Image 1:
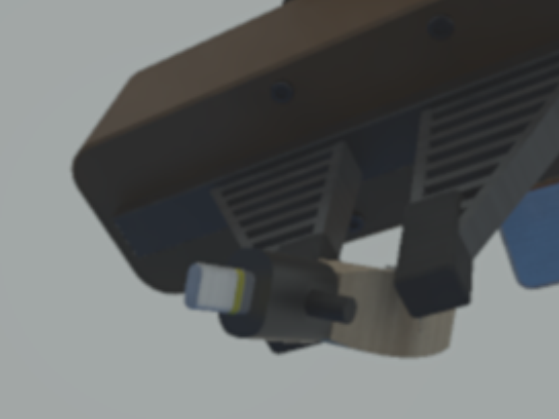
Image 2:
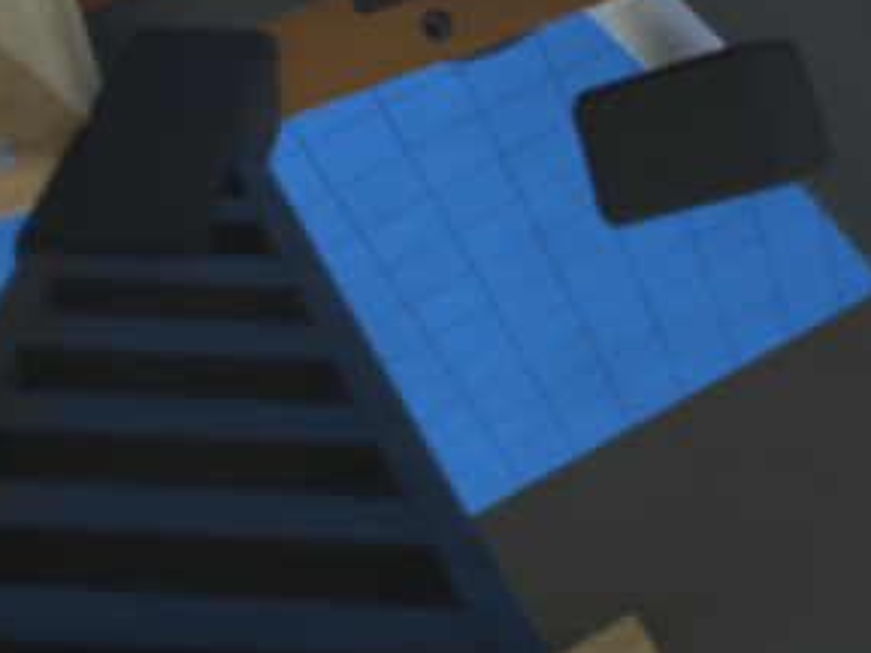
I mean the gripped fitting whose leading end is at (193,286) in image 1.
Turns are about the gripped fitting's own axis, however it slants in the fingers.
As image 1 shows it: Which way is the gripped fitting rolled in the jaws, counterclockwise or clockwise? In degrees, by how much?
Clockwise, 25°

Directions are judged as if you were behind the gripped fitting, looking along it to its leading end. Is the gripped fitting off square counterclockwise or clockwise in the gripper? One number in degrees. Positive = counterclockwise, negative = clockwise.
25

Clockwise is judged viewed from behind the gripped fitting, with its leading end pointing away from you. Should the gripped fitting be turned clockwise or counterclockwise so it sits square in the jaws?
Clockwise

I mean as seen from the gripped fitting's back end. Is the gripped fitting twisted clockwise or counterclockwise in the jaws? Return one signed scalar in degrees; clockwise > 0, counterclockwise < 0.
-25
